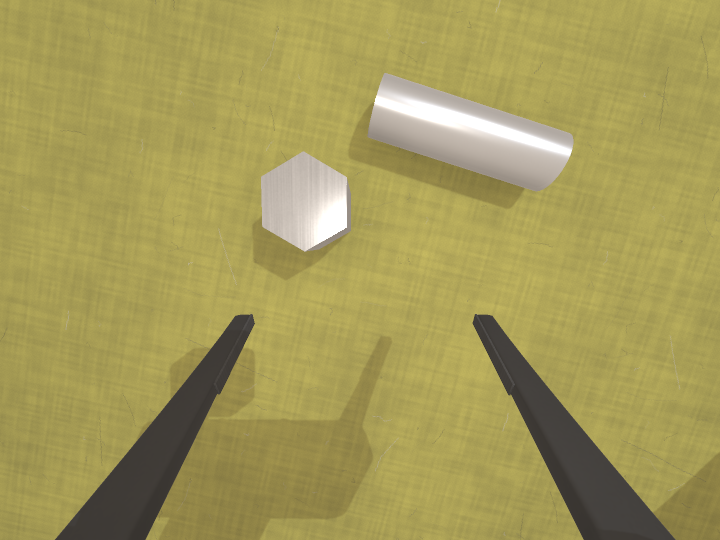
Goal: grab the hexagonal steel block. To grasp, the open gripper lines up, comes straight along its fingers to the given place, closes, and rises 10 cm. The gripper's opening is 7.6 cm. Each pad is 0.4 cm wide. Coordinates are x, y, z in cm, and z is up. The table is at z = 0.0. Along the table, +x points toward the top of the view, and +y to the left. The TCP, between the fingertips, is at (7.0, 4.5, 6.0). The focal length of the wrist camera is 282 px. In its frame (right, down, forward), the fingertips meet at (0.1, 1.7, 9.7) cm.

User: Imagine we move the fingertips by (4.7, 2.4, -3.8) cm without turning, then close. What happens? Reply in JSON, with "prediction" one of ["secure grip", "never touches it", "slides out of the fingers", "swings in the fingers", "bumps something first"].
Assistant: {"prediction": "secure grip"}
